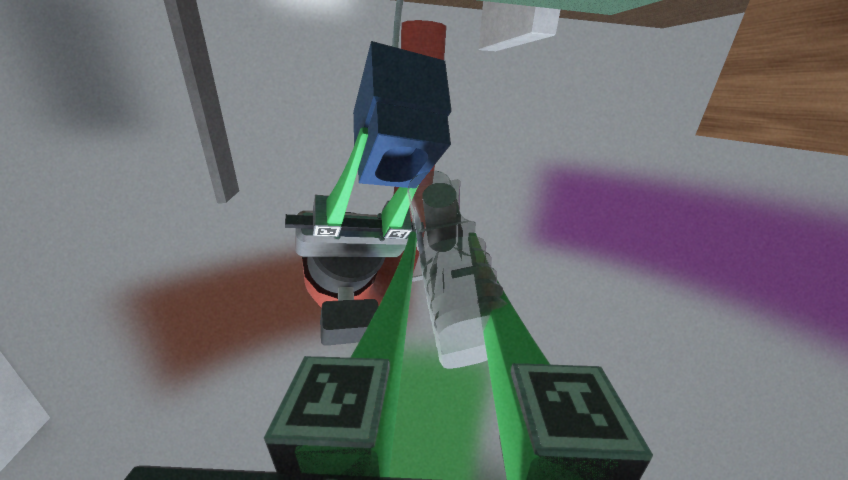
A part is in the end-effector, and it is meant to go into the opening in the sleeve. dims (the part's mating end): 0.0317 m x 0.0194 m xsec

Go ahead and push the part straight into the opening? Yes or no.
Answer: No. Swing the part's tail end 6° to the left and 20° further from the camera, pivoting on its tip. Turn it 23° clockwise, as seen from its tail end. Shift the part 12.6 mm to the left. Then push it straight in.
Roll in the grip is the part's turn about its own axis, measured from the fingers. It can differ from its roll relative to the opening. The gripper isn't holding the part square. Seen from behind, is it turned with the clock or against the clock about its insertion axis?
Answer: It's turned against the clock.
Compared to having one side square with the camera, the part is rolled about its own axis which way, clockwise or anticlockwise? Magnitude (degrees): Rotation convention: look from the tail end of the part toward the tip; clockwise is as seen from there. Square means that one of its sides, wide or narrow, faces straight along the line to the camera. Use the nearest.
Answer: 7° clockwise
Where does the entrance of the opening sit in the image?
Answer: x=400, y=166
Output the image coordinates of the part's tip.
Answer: x=429, y=196
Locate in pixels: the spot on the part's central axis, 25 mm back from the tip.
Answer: x=441, y=238
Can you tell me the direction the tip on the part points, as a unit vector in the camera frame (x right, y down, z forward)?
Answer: [-0.19, -0.80, 0.58]
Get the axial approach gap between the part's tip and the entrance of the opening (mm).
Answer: 16.9
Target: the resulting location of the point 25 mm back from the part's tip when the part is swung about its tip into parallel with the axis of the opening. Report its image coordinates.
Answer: x=434, y=248
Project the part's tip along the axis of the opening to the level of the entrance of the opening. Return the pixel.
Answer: x=426, y=163
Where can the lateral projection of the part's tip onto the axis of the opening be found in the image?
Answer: x=402, y=198
